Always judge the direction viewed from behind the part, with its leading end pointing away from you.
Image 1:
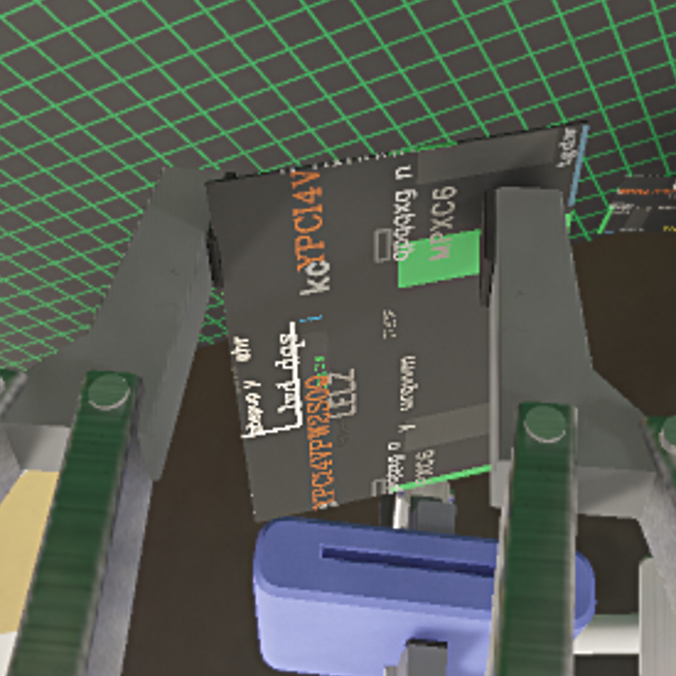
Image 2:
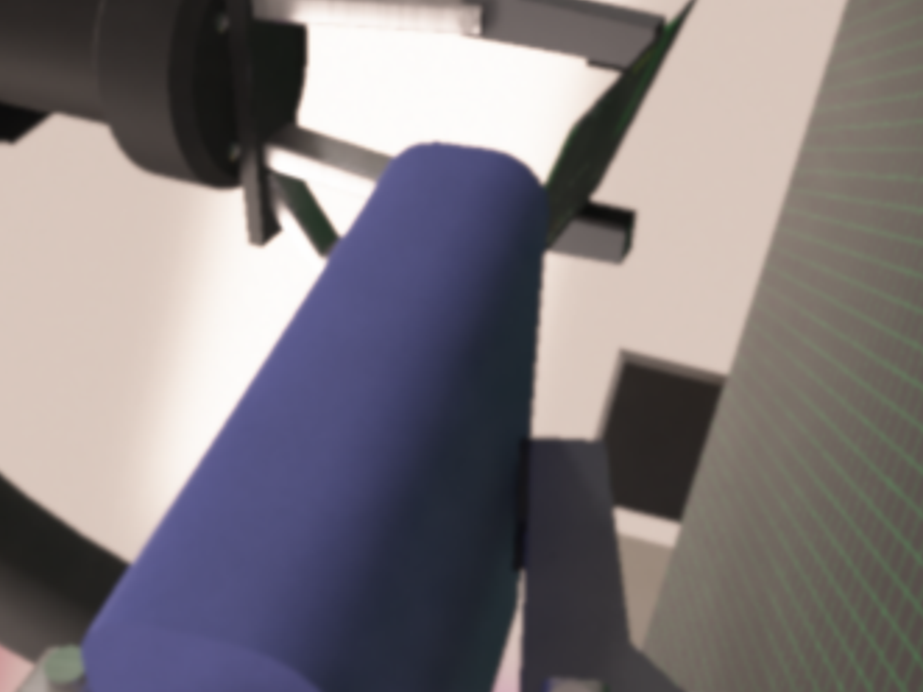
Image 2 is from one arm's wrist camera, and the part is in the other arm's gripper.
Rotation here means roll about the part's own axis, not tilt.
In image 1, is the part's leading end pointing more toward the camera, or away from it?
away

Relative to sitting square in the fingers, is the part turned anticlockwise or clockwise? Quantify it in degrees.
anticlockwise, 19 degrees

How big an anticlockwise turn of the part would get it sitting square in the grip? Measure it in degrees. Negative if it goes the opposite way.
-19
